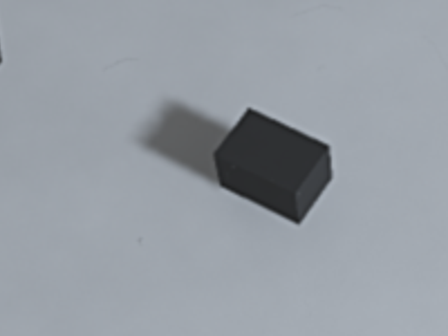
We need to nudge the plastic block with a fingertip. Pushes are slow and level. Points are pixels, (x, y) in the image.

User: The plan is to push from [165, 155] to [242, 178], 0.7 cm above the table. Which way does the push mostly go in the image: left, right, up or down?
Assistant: right

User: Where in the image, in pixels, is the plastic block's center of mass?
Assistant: [274, 166]

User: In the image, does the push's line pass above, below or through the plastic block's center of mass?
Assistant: Below it

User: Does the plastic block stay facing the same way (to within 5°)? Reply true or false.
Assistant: false
